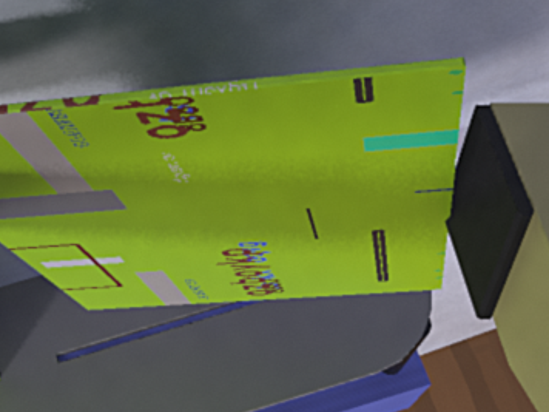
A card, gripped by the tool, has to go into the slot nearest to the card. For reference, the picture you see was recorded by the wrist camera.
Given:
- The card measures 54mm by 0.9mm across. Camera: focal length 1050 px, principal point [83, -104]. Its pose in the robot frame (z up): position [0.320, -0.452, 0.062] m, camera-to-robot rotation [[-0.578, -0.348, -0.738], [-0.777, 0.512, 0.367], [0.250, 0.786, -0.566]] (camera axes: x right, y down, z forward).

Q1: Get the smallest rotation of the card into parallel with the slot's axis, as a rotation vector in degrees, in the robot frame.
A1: [0, 0, -9]

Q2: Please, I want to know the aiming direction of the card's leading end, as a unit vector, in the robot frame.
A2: [-0.93, 0.37, 0.01]

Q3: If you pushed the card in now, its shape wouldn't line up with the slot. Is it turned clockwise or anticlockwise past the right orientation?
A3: It's turned clockwise past it.

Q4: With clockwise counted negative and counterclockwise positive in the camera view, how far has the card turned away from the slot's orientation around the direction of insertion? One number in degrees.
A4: -14.7°

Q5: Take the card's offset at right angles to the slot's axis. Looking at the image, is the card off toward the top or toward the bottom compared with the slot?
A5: It's off toward the bottom of the image.
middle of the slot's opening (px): [212, 311]

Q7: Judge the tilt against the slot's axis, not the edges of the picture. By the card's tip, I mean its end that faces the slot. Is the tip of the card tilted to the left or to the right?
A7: The tip is tilted to the right.

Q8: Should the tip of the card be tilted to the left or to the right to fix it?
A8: The tip should be tilted to the left.

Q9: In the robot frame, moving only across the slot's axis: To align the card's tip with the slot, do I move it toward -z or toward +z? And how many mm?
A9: 3.8 mm -z
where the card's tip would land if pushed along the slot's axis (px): [254, 324]
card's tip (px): [258, 297]
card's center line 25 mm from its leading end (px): [236, 259]

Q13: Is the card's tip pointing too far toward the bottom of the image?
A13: No
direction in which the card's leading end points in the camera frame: [0.26, 0.52, 0.82]
